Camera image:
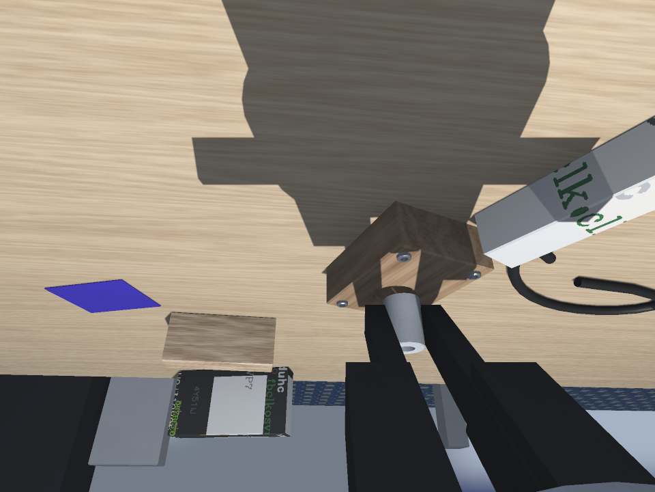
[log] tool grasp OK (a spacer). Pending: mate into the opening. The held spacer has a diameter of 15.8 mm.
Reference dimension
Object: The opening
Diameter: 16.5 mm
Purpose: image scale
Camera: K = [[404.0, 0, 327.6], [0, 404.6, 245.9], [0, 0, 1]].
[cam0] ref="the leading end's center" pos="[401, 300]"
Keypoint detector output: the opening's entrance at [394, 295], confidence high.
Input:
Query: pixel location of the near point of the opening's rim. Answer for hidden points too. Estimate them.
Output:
[393, 287]

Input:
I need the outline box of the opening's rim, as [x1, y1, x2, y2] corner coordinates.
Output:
[375, 287, 413, 302]

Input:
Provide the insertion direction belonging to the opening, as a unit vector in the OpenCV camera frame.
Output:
[0.00, -0.86, 0.51]

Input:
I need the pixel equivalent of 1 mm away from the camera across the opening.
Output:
0.9

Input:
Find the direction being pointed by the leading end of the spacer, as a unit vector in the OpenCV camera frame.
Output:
[0.00, -0.86, 0.51]

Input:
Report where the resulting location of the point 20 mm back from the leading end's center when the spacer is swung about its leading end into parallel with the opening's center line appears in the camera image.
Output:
[405, 344]

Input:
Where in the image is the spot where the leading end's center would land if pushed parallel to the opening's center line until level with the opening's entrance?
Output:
[400, 297]

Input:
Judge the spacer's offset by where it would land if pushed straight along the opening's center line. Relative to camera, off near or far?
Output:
Far

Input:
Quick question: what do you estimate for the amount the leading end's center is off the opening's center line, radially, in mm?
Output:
4.1 mm
